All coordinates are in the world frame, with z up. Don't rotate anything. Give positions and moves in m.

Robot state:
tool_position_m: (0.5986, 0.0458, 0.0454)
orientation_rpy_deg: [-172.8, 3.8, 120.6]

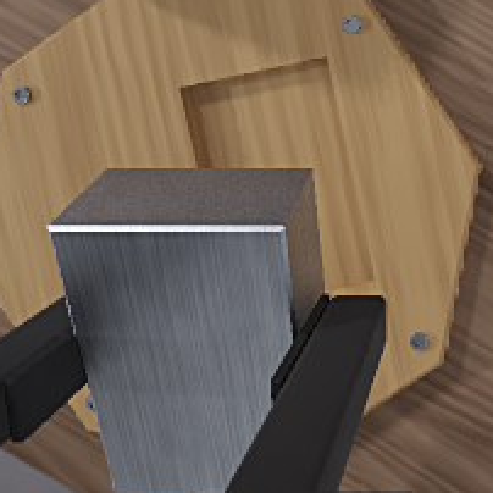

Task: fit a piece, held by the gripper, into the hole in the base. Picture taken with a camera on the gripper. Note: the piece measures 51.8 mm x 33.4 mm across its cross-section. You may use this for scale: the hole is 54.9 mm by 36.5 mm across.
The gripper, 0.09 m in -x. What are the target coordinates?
(0.5086, 0.0458, 0.0454)
